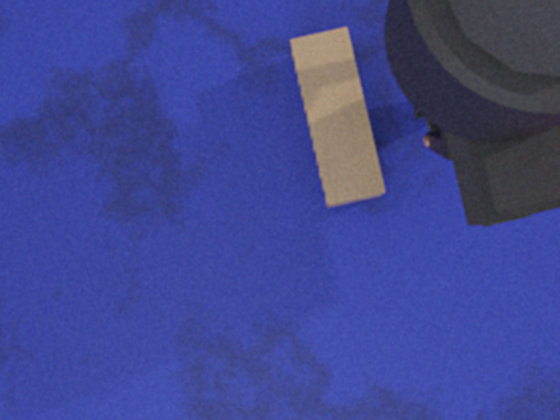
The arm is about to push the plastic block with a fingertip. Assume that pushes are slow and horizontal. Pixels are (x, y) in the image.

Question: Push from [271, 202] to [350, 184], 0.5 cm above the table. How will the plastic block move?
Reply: It slides, and turns counterclockwise by about 35° (seen from above).
